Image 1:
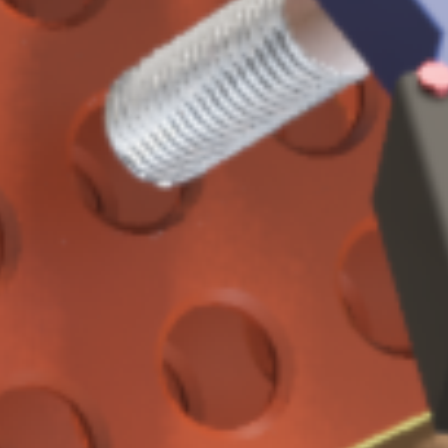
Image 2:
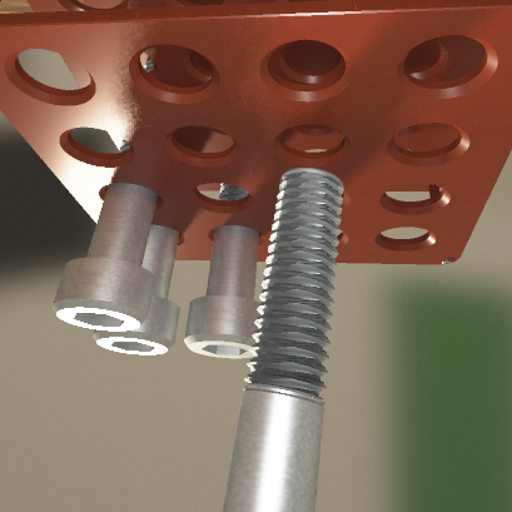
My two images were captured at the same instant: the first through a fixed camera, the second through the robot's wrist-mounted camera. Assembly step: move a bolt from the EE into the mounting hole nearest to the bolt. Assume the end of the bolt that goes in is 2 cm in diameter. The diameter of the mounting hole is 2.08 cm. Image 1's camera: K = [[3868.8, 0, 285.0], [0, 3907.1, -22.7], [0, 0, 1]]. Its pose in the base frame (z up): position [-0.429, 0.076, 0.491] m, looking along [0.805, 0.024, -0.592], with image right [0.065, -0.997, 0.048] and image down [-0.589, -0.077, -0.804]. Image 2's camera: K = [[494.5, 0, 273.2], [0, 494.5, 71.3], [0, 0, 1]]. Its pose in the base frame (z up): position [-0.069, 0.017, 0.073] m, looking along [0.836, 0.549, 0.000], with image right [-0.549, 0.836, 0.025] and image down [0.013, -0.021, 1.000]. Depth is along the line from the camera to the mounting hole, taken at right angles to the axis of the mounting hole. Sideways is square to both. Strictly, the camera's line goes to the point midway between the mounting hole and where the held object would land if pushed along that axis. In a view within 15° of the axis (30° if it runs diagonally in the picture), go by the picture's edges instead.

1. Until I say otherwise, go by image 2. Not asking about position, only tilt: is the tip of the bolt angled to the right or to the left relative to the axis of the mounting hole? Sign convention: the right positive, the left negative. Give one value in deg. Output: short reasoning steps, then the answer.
Tip at (312, 181)
50 mm back along its center line: (287, 366)
If it were straight, that would be at (311, 368)
The difference has a component of 23.9 px to the left
At about 4.13 px/mm, that's 23.9 / 4.13 = 5.8 mm
Its back end leans asin(5.8 / 50) = 7° that way, so its tip points to the right
So: +7

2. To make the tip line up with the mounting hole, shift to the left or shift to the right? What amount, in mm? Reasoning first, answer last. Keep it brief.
Tip at (312, 181), mounting hole at (312, 146)
Gap along the axis ≈ 10.8 mm
Pushed straight in, it lands at (312, 151)
Its miss has a component of 0.2 px to the right
Scale that way ≈ 3.14 px/mm
Offset = 0.2 / 3.14 = 0.1 mm
So: 0.1 mm left

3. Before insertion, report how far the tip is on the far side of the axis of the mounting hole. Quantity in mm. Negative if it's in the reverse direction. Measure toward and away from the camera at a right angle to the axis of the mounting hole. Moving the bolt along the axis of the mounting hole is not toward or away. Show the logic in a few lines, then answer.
Image 2: tip at (312, 181), mounting hole at (312, 146)
Image 1: tip at (156, 127), mounting hole at (136, 158)
Let g be the gap along the axis, d the offset away from image 2's camera, and s the offset to the right in image 2
s ≈ 0.1 mm
In image 2 it looks 10.6 mm out along the axis: 0.84 g + 0.54 d = 10.6
In image 1 it looks -2.7 mm across the axis (down is positive): -0.99 d - 0.17 s = -2.7
Solving: g = 10.9 mm, d = 2.7 mm
So: +2.7
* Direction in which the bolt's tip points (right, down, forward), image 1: [-0.51, 0.33, 0.80]
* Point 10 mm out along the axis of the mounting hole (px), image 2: (311, 174)
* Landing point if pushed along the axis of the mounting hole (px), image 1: (129, 143)
